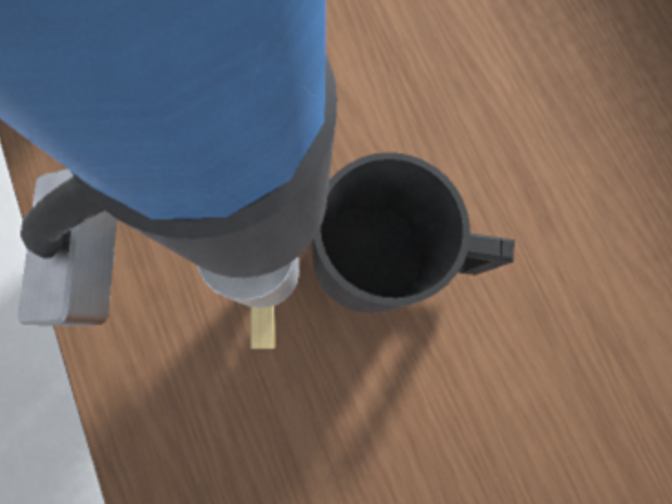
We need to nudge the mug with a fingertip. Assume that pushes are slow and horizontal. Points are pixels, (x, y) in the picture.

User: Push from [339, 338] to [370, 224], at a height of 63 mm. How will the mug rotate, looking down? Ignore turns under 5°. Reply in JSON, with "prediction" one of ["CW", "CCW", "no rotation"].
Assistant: {"prediction": "CW"}
